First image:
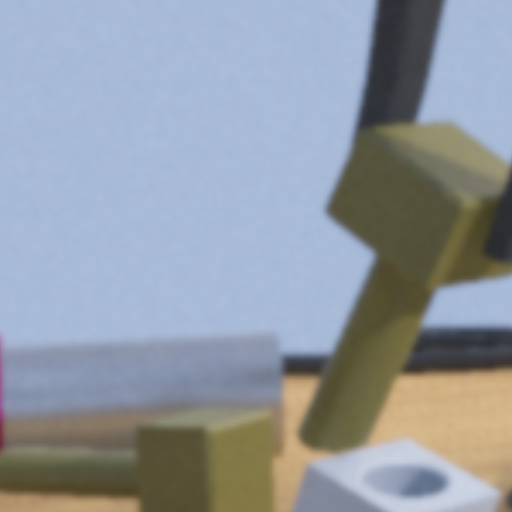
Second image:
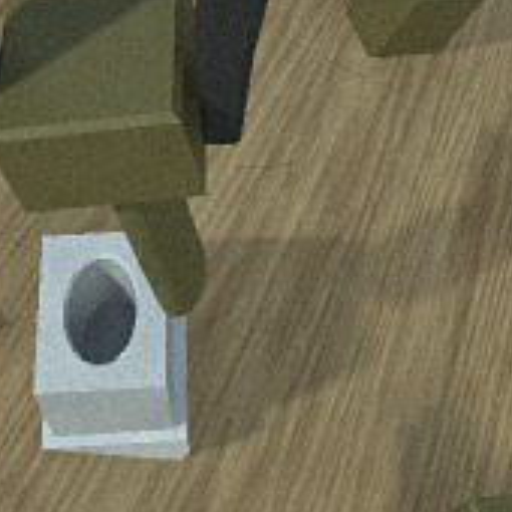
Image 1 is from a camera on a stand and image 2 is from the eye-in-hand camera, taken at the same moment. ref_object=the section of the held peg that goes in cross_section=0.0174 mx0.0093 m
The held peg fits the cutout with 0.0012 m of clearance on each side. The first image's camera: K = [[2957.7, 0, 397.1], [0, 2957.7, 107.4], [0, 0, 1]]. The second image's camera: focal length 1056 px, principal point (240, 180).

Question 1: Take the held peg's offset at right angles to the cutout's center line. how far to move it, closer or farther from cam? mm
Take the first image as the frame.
closer, 2.7 mm

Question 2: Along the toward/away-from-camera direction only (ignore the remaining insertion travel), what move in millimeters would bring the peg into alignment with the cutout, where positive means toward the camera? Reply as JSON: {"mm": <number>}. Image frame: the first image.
{"mm": 2.7}

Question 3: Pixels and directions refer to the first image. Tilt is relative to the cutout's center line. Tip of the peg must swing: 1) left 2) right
2

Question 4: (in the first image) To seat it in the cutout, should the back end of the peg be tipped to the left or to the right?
left

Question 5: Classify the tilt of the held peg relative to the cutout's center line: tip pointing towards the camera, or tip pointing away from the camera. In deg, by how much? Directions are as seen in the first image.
5.4° away

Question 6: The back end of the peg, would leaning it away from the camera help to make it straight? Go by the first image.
Yes
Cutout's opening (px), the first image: (405, 478)
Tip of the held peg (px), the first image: (332, 438)
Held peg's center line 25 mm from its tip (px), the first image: (386, 316)
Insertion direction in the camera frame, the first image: [-0.29, 0.92, 0.26]
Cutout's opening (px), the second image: (101, 308)
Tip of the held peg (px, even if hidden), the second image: (180, 272)
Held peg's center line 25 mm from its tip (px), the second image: (145, 190)
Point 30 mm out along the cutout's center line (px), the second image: (74, 213)
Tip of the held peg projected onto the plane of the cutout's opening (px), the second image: (180, 277)
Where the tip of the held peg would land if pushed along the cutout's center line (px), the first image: (329, 447)
